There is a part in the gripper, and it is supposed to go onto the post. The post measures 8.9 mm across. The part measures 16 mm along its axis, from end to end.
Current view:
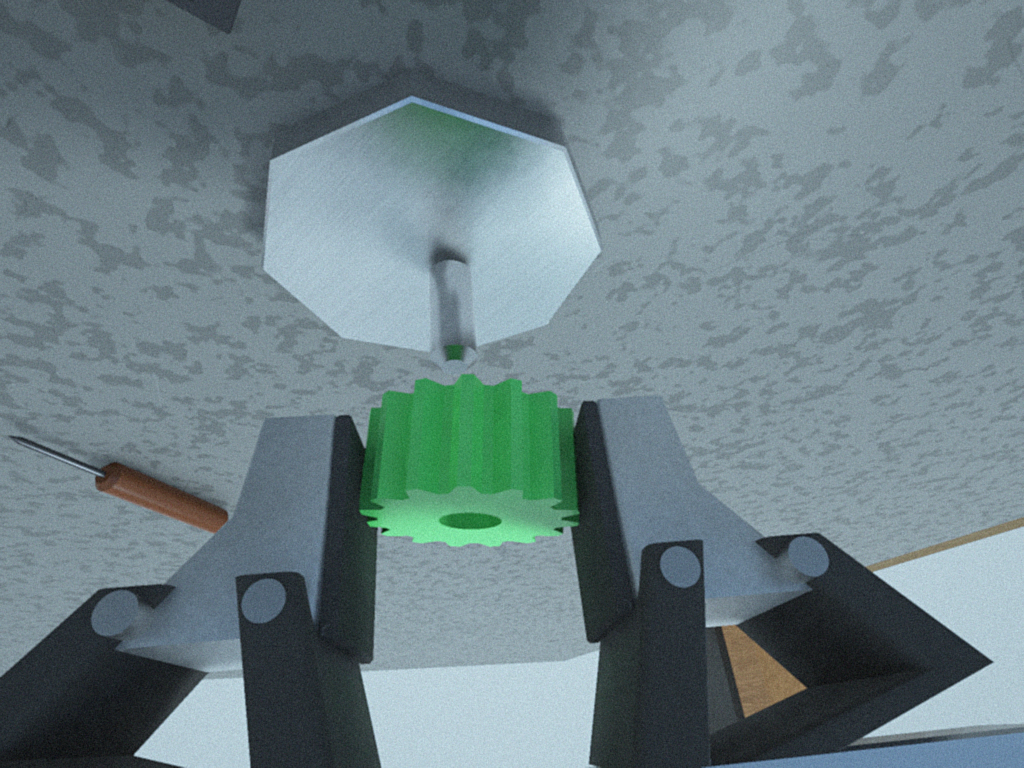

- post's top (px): [454, 367]
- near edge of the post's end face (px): [453, 359]
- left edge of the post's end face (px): [440, 367]
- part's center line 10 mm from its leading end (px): [471, 484]
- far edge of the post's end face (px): [454, 374]
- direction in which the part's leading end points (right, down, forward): [0.00, -0.88, 0.47]
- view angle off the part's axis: 66 degrees
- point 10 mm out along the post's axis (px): [456, 414]
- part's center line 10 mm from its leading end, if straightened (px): [476, 483]
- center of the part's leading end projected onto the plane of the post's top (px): [468, 338]
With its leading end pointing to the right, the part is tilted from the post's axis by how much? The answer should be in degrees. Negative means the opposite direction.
5
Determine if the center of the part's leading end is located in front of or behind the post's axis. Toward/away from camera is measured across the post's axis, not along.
in front
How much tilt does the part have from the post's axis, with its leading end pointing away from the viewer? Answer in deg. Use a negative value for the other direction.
-3
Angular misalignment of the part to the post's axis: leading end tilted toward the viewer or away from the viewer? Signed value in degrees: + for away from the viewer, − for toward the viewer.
-3
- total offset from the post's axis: 9.2 mm
